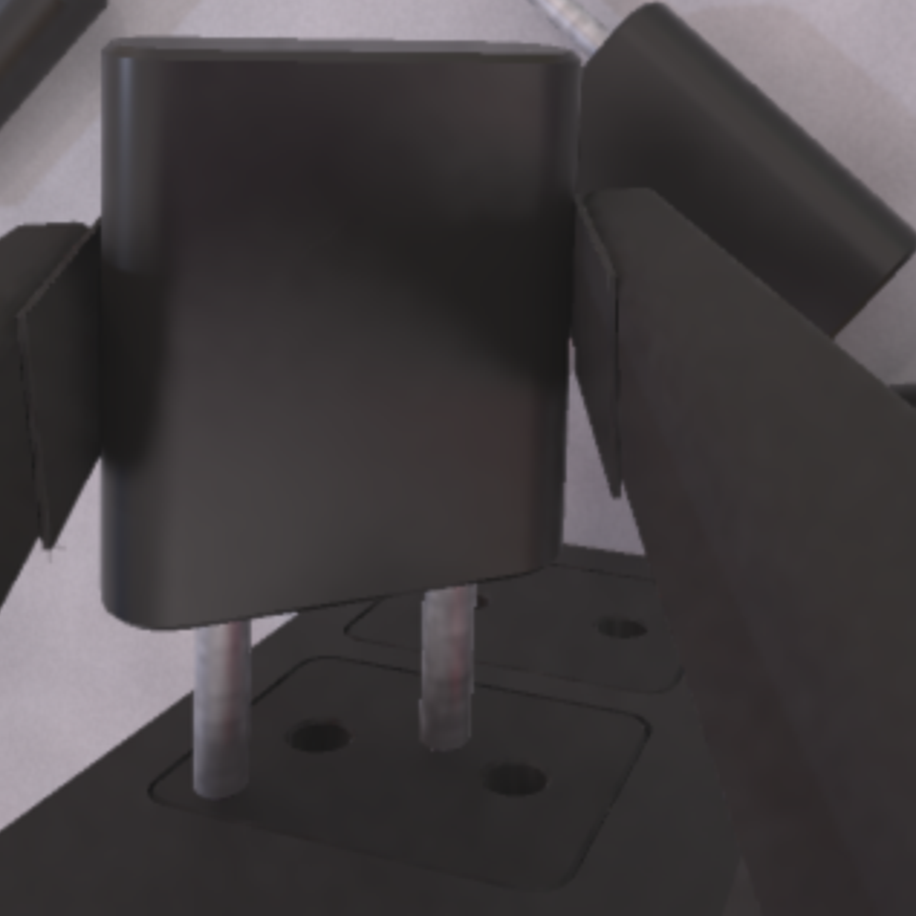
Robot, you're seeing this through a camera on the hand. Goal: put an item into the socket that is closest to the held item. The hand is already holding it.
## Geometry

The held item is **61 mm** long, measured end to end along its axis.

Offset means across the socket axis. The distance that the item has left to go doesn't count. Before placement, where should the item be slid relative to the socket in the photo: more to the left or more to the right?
It should be slid more to the right.
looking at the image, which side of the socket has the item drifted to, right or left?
left
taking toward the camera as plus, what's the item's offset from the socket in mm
+4.6 mm
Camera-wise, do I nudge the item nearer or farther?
farther
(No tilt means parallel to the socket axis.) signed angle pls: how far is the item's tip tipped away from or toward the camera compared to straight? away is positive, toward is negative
+6°
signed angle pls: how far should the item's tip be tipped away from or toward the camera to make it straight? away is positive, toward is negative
-6°
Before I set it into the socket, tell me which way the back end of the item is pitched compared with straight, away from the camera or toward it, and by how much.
Toward the camera by 6°
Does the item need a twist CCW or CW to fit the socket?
It needs a 40° twist CW.
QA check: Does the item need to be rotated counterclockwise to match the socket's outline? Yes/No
No
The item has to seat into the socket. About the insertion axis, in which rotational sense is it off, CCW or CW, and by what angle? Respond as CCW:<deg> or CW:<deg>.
CCW:40
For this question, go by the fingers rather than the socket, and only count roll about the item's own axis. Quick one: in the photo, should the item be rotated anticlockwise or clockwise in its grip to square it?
It should be rotated clockwise in its grip.
